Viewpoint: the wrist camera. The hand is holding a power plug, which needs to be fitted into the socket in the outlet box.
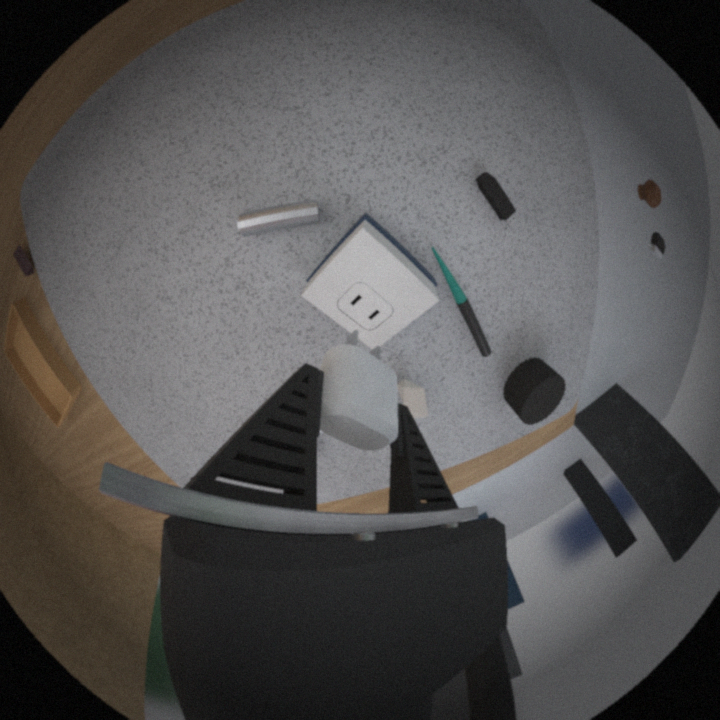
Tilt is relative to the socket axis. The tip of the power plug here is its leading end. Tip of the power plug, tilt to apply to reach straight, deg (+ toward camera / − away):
-2°
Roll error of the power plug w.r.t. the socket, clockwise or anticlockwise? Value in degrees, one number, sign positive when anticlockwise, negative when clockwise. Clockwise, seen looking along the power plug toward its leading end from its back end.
1
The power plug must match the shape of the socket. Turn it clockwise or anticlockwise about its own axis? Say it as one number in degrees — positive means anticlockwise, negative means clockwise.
-1
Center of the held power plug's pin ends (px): [363, 341]
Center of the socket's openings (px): [365, 307]
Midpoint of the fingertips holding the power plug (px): [359, 390]
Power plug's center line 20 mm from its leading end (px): [360, 375]
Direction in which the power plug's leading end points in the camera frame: [0.08, -0.69, 0.72]
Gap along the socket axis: 28.8 mm
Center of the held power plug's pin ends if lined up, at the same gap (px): [360, 341]
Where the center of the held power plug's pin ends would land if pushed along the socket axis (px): [367, 307]
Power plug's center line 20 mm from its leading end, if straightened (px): [360, 374]
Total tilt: 2°
